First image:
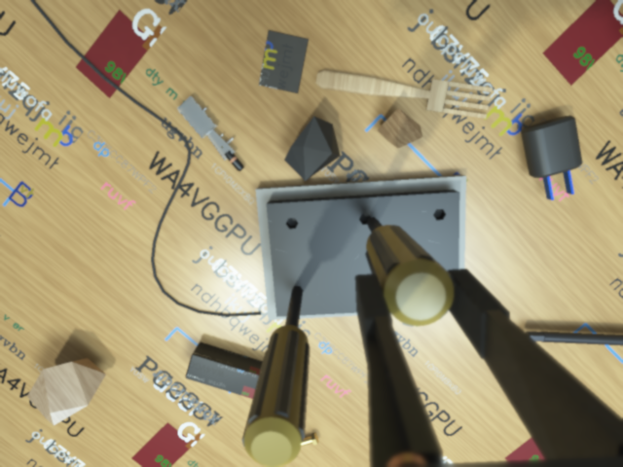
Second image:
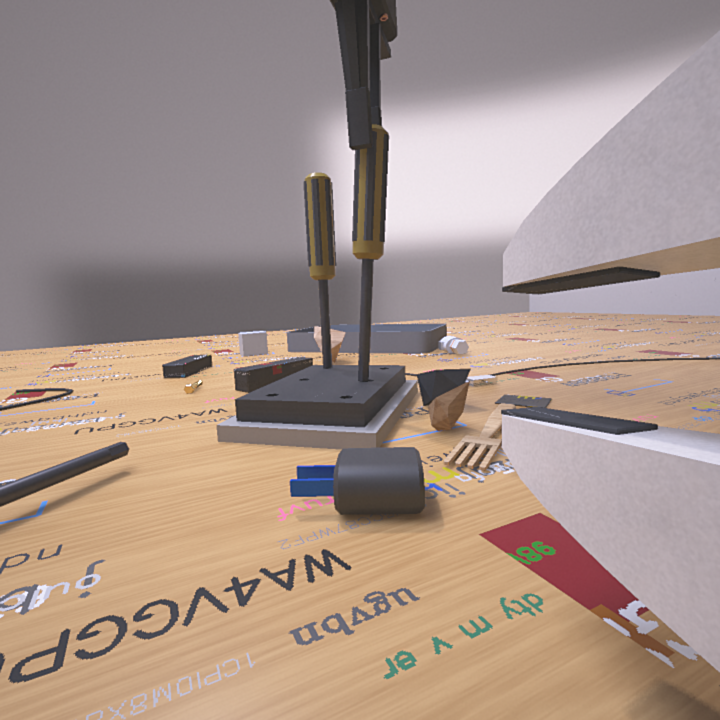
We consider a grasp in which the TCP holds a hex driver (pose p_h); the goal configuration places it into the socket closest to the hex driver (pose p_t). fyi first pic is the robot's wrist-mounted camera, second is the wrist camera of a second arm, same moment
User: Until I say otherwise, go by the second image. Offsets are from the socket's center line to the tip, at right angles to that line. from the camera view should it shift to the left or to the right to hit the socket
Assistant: to the right

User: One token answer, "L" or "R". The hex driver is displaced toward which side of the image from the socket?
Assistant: L

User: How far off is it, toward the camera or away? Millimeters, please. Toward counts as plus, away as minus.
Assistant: +3.5 mm

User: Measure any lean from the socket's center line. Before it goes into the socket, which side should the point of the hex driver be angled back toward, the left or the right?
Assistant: It should be angled back toward the right.

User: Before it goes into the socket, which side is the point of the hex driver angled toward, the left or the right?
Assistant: It's angled toward the left.

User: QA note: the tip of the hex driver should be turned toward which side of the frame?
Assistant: Right
